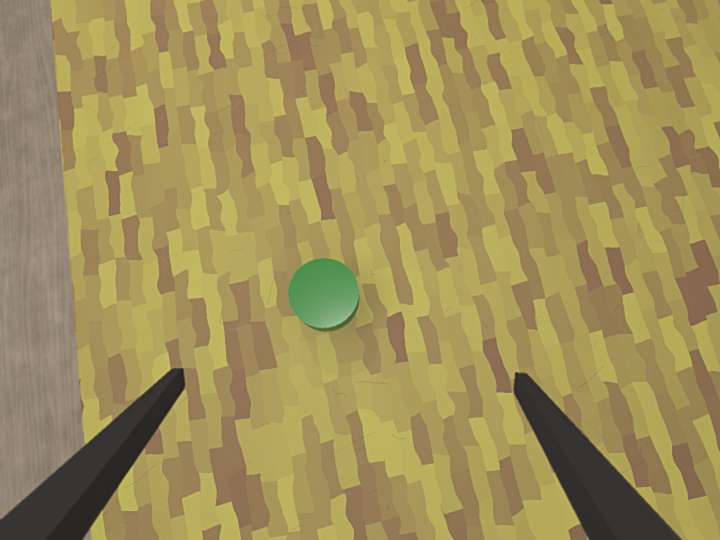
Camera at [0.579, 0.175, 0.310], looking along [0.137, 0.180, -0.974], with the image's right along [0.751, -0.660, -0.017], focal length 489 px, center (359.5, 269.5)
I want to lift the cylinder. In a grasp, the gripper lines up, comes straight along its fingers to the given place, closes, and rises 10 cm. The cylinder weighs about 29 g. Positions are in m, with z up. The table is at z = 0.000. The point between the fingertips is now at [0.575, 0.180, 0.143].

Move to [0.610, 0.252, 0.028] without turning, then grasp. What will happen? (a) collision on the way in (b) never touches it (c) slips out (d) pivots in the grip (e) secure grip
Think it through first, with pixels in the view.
Open fingertips: [229, 248] and [412, 249]
Their height above the table: 0.028 m
Way in: clear.
Between the pads: nothing. They close 0.007 m to the side of it.
Answer: b
